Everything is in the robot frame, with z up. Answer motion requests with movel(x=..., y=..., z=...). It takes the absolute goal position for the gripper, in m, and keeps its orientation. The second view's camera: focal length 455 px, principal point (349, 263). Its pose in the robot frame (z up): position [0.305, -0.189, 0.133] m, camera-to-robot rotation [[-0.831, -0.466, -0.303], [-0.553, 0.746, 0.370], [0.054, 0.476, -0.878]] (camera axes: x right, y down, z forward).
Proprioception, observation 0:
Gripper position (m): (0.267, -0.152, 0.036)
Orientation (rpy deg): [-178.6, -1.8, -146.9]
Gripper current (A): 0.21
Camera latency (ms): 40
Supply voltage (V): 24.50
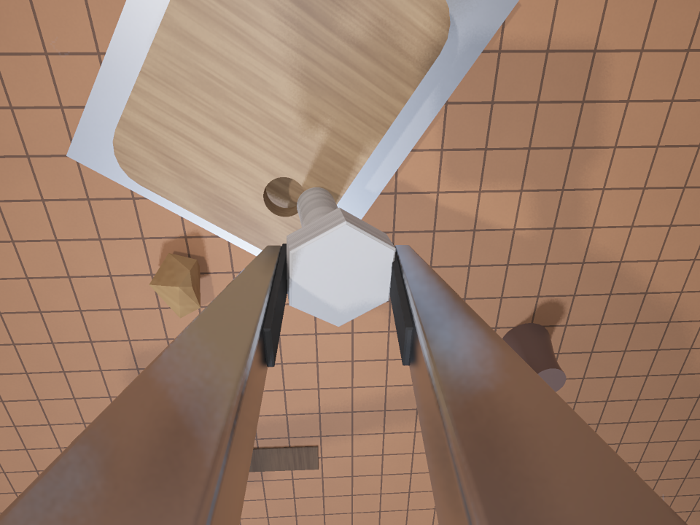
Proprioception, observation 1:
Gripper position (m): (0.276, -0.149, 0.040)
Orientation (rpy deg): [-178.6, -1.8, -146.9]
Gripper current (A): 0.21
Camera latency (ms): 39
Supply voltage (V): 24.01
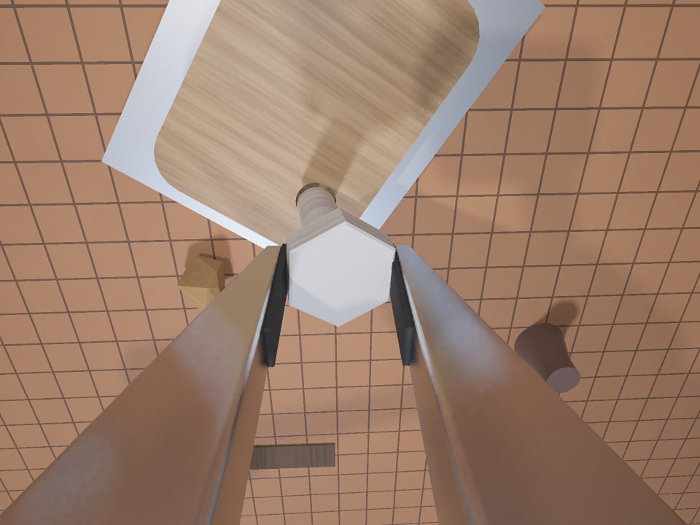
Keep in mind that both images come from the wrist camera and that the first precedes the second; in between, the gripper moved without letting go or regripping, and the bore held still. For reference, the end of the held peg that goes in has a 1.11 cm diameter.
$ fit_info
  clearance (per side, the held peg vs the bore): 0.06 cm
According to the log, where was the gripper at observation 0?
(0.267, -0.152, 0.036)

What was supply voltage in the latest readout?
24.01 V

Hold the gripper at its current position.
movel(x=0.276, y=-0.149, z=0.040)
